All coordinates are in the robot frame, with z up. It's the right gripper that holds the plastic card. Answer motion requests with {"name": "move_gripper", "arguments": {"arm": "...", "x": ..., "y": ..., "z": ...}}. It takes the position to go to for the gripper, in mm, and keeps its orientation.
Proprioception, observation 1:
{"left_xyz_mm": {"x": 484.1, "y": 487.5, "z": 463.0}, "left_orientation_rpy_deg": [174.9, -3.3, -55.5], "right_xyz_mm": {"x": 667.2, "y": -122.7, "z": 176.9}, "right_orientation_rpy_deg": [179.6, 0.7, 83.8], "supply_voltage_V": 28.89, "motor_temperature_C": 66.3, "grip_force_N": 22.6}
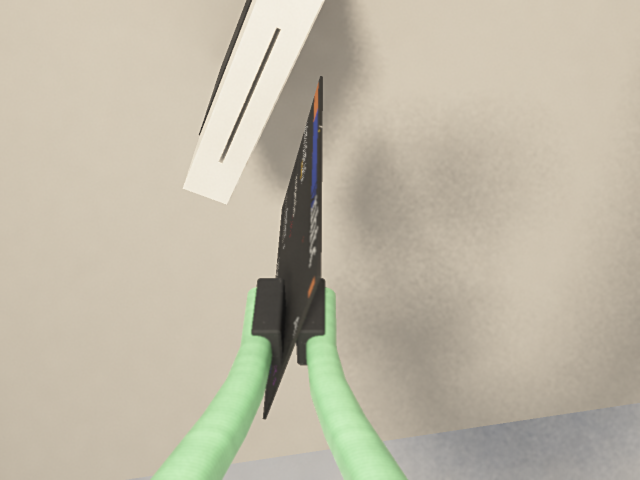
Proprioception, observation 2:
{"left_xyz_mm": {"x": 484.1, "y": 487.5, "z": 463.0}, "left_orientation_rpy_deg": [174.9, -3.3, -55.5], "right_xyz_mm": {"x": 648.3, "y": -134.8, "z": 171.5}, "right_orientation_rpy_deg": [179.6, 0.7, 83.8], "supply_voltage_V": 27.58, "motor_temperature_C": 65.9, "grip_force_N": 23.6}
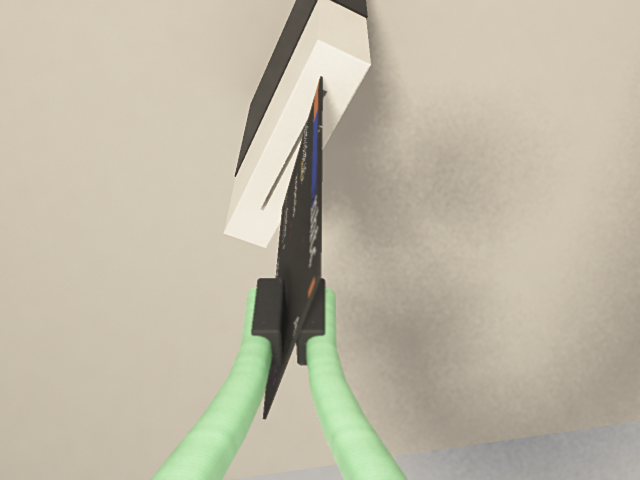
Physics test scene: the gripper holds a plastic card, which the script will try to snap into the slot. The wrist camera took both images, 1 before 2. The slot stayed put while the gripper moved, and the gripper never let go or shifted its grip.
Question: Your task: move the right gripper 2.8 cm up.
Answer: {"name": "move_gripper", "arguments": {"arm": "right", "x": 648.3, "y": -134.8, "z": 199.5}}
